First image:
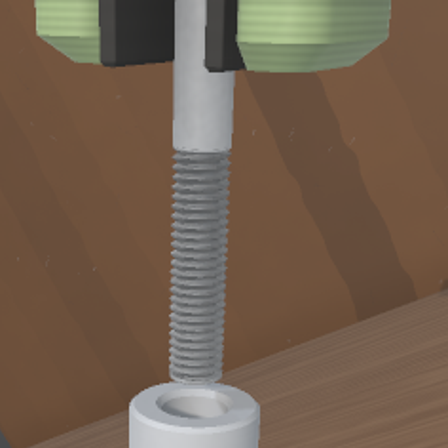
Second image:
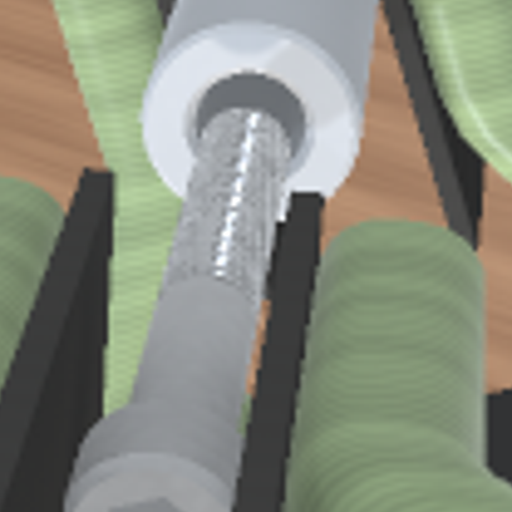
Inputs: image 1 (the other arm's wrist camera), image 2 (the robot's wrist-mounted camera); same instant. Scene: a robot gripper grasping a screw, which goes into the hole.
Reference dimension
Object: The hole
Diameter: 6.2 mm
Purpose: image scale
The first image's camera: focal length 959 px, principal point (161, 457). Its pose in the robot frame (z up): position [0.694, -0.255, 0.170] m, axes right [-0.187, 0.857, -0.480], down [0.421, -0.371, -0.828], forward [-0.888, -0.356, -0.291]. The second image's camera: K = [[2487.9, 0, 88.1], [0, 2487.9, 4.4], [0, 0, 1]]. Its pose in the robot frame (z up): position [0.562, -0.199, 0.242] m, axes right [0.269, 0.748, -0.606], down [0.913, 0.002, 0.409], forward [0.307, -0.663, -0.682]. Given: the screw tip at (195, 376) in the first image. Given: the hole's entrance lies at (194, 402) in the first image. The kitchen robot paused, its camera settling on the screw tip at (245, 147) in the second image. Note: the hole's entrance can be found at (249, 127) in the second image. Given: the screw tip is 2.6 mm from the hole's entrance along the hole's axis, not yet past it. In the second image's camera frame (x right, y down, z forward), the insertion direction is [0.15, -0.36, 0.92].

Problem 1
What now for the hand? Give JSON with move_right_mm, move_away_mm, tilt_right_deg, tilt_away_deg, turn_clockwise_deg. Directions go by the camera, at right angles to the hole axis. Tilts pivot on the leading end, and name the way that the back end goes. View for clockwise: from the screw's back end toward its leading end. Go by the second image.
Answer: {"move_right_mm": 0.0, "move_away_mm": 0.0, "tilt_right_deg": 0, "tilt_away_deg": 0, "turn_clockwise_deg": 0}
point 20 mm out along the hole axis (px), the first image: (201, 180)
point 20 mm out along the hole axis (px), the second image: (210, 296)
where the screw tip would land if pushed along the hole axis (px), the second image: (249, 127)
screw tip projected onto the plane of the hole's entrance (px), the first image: (194, 402)
